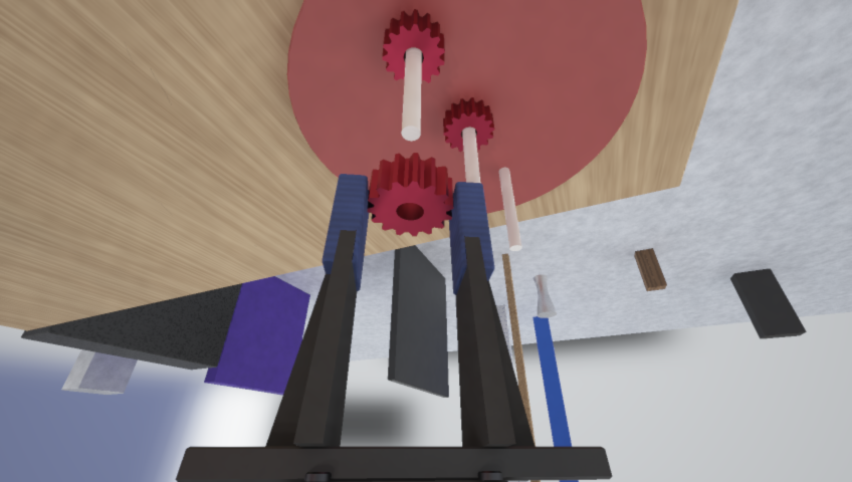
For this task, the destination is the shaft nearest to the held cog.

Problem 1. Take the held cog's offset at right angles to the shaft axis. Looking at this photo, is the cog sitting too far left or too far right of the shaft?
It's sitting too far right.
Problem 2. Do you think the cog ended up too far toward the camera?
No
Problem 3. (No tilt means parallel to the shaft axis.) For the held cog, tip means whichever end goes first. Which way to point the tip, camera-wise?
Toward the camera.
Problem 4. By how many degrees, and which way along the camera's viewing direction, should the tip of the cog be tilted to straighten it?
2.7° toward the camera
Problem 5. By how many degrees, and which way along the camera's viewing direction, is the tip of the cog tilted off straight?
2.7° away from the camera
